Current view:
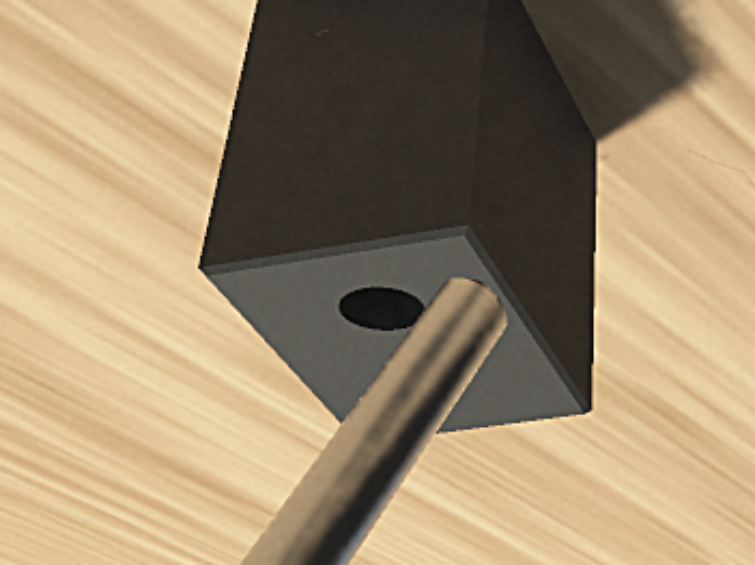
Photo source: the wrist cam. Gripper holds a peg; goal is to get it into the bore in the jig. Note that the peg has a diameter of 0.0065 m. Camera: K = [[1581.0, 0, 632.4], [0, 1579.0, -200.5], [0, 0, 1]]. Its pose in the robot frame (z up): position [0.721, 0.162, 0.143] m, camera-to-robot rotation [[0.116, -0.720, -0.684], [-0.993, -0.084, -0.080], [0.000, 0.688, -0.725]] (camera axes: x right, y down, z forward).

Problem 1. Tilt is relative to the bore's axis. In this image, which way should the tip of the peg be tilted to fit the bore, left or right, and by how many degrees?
Left, 26.1 degrees

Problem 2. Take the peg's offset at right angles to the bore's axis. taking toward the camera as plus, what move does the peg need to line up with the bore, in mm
-21 mm

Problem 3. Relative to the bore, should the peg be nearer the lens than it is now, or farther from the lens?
Farther

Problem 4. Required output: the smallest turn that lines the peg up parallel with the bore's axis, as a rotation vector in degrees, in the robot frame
[26, -9, 0]

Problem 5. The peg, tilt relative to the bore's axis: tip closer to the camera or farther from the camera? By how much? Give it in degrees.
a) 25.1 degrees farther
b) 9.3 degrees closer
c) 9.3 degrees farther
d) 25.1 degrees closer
c

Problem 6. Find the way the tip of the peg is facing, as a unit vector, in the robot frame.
[-0.15, -0.44, -0.89]

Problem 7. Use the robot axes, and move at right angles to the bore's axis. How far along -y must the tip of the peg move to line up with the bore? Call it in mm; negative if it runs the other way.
-9

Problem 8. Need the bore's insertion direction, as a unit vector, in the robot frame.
[0.00, 0.00, -1.00]

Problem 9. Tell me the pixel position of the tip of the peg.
(479, 298)

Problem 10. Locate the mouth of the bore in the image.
(382, 309)

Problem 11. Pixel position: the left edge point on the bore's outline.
(338, 306)

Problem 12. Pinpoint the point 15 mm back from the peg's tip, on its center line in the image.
(385, 433)

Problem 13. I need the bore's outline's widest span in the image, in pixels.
87

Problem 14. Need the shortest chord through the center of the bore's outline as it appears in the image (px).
43

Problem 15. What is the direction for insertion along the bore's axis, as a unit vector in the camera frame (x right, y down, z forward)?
[0.00, -0.69, 0.73]

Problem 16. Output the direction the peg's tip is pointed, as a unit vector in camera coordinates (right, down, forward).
[0.42, -0.46, 0.78]

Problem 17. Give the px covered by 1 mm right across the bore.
10.2

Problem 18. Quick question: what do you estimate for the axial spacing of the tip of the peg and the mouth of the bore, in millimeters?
9

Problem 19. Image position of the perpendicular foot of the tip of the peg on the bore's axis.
(370, 401)

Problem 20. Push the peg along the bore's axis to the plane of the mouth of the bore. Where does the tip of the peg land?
(487, 202)

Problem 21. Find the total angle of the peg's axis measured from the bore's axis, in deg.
27.6
